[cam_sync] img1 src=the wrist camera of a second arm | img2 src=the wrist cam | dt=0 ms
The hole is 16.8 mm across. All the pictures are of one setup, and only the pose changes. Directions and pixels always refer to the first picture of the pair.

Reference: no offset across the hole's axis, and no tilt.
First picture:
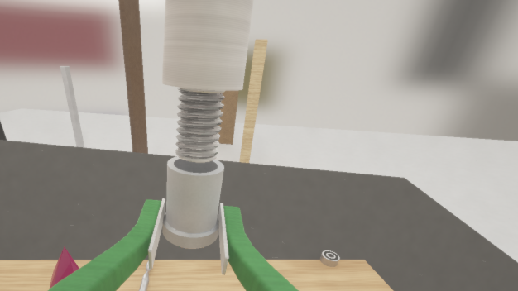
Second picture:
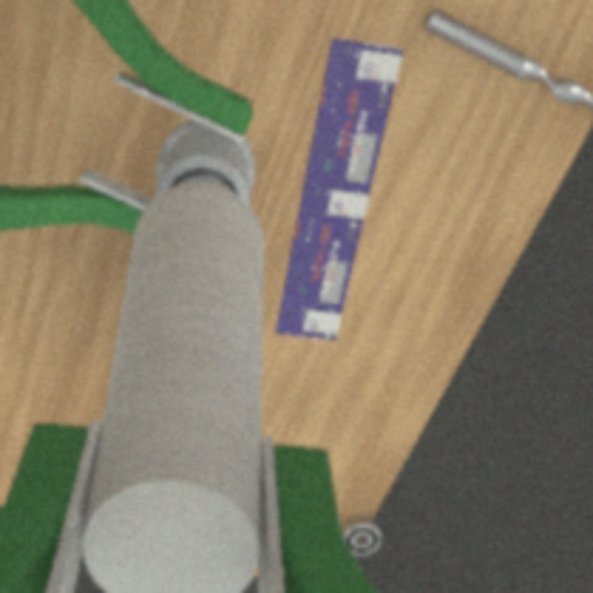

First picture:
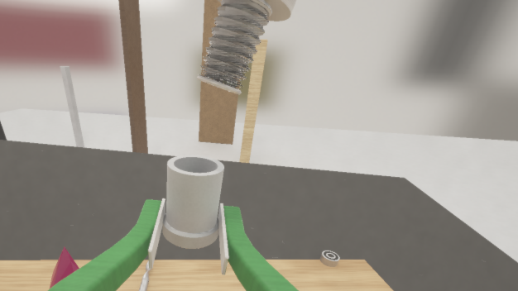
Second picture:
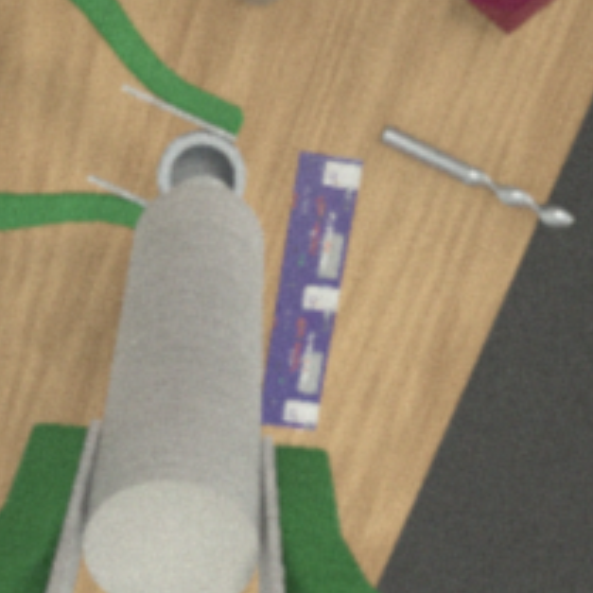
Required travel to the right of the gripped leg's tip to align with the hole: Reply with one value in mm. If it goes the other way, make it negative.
-5.3

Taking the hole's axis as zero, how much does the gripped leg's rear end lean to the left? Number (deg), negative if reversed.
-14

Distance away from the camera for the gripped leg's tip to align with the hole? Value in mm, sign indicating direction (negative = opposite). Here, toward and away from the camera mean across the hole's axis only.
-2.2
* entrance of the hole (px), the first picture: (195, 164)
